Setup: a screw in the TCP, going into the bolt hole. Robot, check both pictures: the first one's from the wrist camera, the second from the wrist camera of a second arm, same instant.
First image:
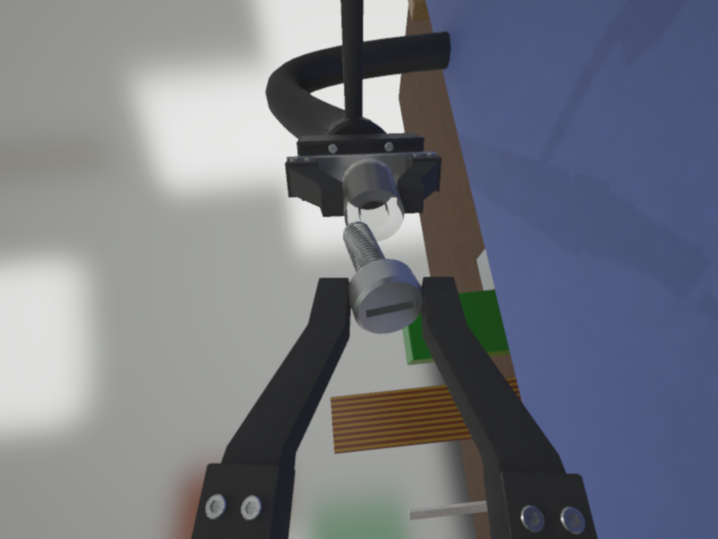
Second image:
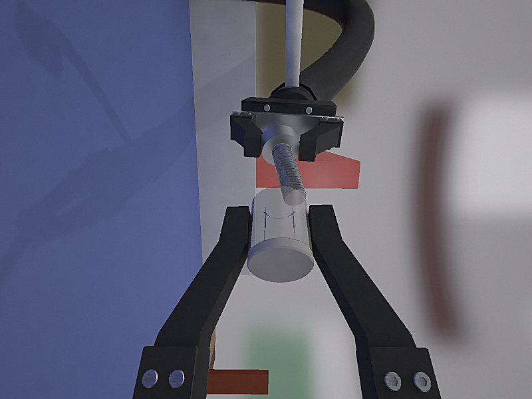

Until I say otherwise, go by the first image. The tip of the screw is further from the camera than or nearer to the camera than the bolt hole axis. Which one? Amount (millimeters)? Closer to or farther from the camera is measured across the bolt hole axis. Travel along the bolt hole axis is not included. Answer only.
Further, 2 mm
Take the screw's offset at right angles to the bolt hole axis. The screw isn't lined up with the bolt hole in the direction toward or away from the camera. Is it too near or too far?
Too far
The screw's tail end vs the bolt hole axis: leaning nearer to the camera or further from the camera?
Nearer
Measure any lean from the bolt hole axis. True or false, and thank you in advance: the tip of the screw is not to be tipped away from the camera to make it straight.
True
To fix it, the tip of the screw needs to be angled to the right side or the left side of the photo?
It needs to be angled to the right side.
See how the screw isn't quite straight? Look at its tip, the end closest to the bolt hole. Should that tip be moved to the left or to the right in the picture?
Right
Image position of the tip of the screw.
[356, 233]
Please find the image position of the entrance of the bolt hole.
[374, 217]
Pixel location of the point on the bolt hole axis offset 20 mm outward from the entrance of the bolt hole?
[379, 244]
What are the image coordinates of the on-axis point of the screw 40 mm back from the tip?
[383, 292]
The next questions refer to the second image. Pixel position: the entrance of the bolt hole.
[279, 206]
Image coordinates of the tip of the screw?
[295, 198]
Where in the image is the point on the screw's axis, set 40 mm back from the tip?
[280, 148]
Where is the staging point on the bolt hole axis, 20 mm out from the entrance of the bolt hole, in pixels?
[278, 178]
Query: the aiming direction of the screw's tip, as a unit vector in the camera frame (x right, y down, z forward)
[0.15, 0.74, -0.65]
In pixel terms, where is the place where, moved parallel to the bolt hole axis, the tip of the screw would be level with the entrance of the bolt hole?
[296, 210]
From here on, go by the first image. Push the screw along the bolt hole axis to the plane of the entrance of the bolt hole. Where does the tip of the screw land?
[355, 223]
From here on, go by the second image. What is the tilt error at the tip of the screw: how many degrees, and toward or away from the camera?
5° away from the camera
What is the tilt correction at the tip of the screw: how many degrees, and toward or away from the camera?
5° toward the camera
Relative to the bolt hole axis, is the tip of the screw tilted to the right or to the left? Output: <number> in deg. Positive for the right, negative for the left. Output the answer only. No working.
9
